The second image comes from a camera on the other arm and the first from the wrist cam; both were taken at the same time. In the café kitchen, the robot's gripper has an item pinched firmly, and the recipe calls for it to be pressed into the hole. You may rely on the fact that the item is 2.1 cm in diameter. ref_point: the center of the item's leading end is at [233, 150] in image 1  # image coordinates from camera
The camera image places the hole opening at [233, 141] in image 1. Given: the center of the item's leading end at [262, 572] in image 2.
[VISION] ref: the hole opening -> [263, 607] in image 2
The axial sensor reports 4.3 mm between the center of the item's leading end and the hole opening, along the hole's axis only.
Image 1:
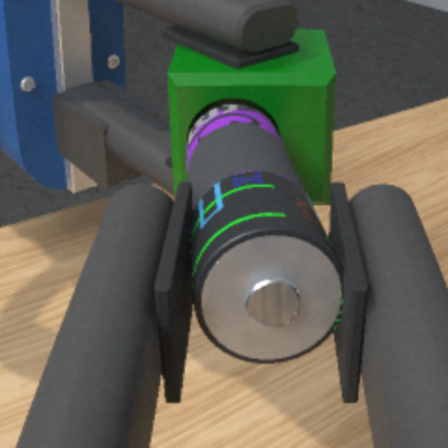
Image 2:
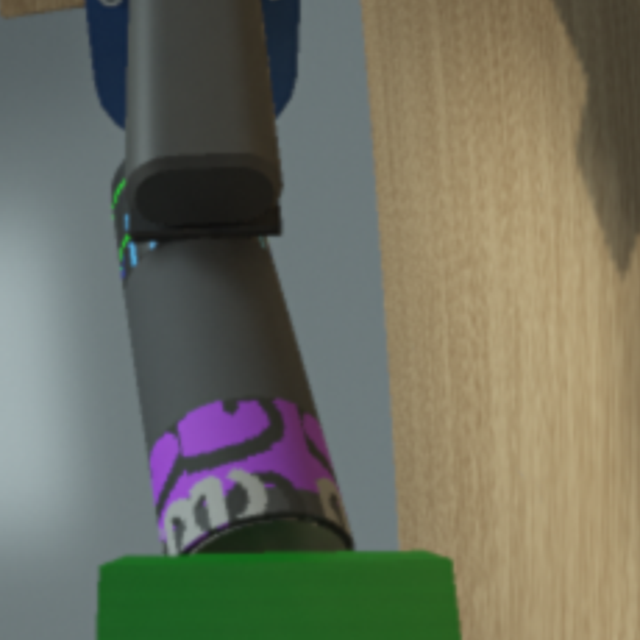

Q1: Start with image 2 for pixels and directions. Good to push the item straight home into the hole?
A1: Not yet. Swing the item's back end 9 degrees right and 6 degrees closer to the camera, pivoting on its tip. Then push it straight in.
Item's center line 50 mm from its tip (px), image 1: [256, 240]
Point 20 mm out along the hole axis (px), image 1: [230, 183]
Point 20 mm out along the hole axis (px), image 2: [258, 451]
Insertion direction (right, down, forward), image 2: [0.04, 0.88, -0.47]
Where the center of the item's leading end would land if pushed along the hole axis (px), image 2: [264, 607]
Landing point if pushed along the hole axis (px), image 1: [234, 142]
